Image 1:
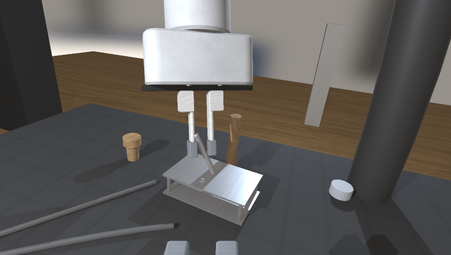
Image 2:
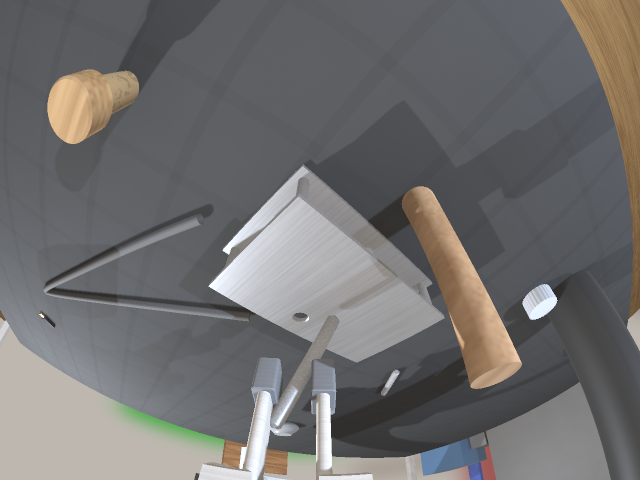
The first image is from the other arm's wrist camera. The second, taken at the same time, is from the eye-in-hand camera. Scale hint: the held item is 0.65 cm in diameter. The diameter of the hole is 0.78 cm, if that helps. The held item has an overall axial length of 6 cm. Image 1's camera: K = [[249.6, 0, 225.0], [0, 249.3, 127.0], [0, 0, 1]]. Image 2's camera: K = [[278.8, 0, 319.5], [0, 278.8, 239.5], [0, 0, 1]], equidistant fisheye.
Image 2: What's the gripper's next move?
Swing the held item's tail end 24 degrees right, pivoting on its tip. Shift the held item 17 mm left and 6 mm farther from the camera. Then push it straight in.
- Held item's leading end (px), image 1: [213, 173]
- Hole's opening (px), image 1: [201, 180]
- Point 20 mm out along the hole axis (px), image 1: [202, 166]
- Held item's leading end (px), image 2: [334, 318]
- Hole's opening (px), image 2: [300, 317]
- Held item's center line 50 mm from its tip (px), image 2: [284, 405]
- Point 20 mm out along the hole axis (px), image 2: [298, 351]
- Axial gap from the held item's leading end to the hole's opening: 4 mm
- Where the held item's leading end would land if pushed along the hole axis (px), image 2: [333, 311]
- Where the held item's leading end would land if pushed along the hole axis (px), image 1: [213, 176]
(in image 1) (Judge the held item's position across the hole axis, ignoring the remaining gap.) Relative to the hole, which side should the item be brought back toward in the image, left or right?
Left
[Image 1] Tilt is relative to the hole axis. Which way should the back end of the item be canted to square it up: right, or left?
It should be canted right.
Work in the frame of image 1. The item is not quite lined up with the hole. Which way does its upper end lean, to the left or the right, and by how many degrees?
To the left, 24°
